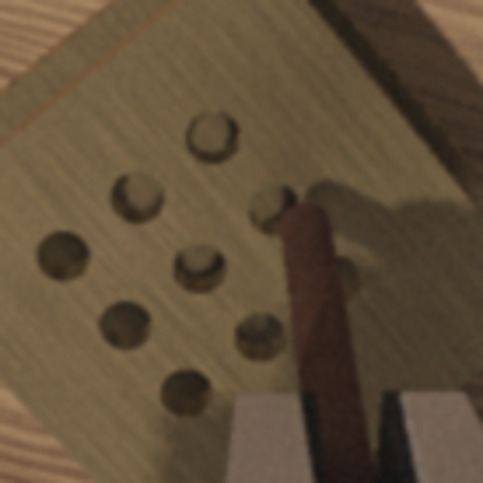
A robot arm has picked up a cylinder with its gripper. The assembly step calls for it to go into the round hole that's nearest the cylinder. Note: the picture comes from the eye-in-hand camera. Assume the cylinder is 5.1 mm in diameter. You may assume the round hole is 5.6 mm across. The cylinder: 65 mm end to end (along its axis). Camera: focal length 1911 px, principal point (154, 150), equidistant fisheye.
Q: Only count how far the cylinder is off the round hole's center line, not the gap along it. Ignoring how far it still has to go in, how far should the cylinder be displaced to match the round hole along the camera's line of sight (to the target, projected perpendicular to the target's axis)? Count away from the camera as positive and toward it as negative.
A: +0.9 mm

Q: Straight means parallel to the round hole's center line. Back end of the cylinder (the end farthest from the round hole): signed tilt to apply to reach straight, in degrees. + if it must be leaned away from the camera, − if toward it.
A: -8°

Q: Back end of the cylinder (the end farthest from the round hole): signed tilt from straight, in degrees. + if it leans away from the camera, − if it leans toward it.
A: 8°

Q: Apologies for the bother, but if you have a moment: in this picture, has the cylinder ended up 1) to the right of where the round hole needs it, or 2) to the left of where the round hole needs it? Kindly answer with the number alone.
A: 1

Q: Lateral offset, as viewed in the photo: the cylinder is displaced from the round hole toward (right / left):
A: Right
